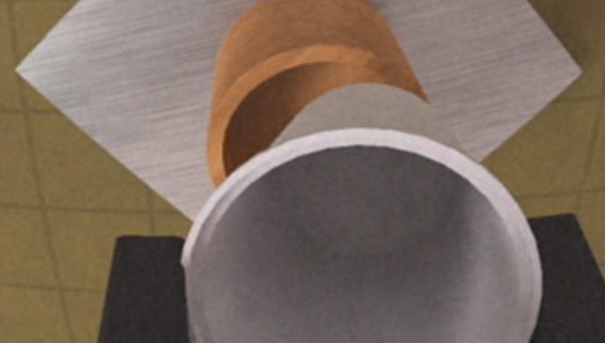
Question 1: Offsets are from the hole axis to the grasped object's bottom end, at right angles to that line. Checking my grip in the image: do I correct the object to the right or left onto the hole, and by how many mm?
Left, 8.3 mm
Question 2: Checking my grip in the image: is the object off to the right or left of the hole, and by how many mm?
Right, 8.3 mm
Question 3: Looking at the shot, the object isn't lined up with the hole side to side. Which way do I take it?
Left
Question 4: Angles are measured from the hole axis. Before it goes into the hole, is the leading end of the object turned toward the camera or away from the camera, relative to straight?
away
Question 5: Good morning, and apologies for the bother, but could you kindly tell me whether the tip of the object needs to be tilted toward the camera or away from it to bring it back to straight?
Toward
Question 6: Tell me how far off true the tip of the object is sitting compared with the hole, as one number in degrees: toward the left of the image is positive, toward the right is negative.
-6°
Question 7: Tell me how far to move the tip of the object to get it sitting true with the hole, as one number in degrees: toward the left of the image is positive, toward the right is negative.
6°
